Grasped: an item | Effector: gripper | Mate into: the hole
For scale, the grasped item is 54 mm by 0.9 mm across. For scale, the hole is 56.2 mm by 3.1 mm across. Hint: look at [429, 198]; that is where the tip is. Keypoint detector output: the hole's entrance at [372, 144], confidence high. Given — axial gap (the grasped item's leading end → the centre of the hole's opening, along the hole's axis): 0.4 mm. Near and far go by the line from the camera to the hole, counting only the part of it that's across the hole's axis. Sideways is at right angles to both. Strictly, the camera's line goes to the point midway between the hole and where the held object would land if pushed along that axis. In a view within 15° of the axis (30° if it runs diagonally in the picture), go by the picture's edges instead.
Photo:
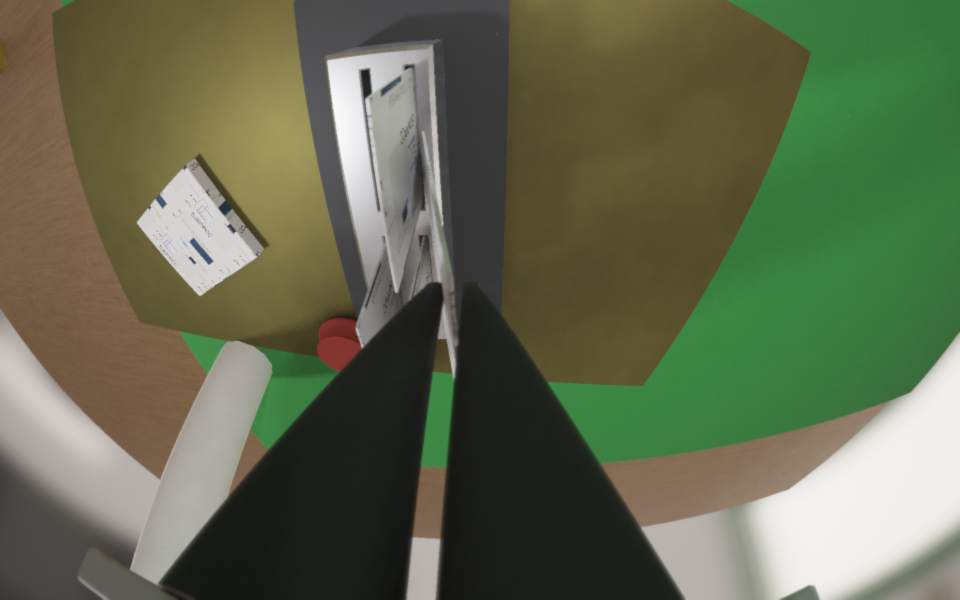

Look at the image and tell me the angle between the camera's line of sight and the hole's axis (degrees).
24°

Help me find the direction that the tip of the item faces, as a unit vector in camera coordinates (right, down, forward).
[-0.18, -0.63, 0.75]

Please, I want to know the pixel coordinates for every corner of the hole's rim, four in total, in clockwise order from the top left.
[360, 70], [368, 69], [386, 210], [378, 211]

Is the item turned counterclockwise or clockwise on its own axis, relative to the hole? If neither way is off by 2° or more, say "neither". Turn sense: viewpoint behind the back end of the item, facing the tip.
neither

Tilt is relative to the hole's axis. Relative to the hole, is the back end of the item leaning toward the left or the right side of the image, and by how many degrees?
Toward the right side, 9 degrees

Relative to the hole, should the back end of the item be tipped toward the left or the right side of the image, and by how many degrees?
Toward the left side, 9 degrees

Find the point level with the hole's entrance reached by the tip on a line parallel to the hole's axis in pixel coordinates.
[429, 197]

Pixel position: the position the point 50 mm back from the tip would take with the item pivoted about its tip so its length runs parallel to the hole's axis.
[408, 278]

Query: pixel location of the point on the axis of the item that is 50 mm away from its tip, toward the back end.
[441, 275]

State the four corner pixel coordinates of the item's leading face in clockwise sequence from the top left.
[421, 134], [424, 134], [435, 253], [433, 253]

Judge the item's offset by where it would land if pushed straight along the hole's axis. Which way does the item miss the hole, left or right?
right

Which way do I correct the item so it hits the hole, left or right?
left

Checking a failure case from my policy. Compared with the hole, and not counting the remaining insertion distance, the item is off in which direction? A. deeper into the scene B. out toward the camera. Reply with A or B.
A

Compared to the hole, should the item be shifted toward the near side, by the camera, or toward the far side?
Toward the near side, 10.4 mm.

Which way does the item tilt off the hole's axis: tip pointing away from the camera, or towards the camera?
away

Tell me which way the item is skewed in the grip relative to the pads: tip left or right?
left

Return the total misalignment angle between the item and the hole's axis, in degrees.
11°
